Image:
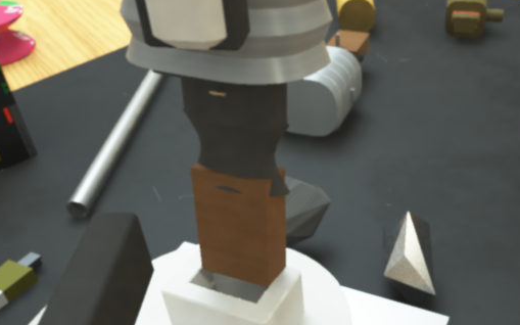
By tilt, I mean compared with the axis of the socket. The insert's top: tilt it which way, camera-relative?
Toward the camera.

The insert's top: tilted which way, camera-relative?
Away from the camera.

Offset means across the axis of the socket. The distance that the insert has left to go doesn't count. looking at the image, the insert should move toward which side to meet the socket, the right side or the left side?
the left side

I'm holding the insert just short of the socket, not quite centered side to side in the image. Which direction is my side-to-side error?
Rightward.

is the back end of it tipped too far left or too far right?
right

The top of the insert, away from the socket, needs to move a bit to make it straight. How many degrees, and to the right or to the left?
5° to the left

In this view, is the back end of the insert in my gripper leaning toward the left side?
No

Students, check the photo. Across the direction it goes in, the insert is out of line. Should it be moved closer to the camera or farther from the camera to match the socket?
Closer

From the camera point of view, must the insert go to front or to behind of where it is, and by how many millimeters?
To front, 1.5 mm

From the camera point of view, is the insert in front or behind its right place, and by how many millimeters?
Behind, 1.5 mm
